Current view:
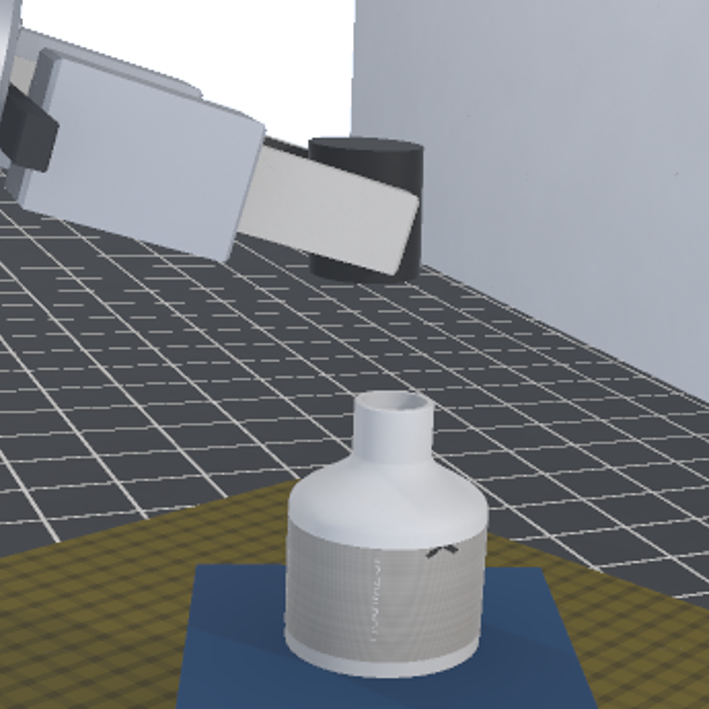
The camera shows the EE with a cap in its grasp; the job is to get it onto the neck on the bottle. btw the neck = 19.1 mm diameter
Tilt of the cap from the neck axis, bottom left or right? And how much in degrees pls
1 degree right
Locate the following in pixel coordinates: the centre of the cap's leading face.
(364, 273)
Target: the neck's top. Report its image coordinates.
(394, 400)
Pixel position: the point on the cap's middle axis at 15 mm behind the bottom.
(365, 208)
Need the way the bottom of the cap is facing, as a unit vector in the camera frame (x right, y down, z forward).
[-0.08, 0.94, 0.32]
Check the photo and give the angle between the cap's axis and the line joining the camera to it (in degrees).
79
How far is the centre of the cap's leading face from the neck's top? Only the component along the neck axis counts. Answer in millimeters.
31.0 mm
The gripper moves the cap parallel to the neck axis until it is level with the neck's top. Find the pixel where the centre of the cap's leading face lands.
(359, 401)
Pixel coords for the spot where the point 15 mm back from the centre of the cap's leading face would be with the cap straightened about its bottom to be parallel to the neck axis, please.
(367, 208)
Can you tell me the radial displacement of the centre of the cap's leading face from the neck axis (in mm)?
8.8
